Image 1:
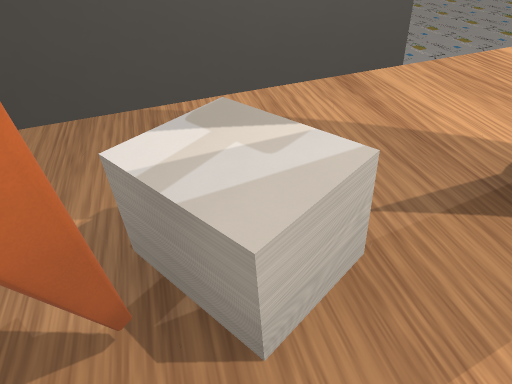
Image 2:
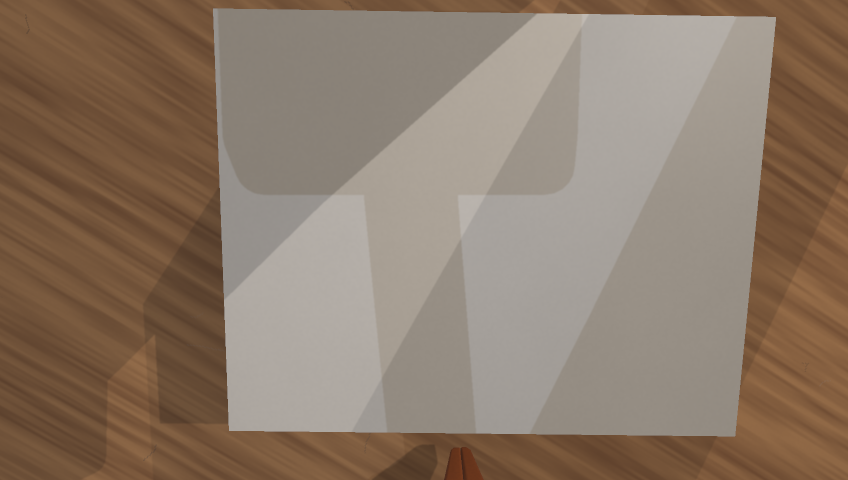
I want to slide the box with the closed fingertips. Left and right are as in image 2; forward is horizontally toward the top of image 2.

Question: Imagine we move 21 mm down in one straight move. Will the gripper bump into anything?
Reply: Yes

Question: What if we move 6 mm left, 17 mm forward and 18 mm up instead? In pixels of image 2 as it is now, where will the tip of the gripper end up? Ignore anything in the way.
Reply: [440, 428]
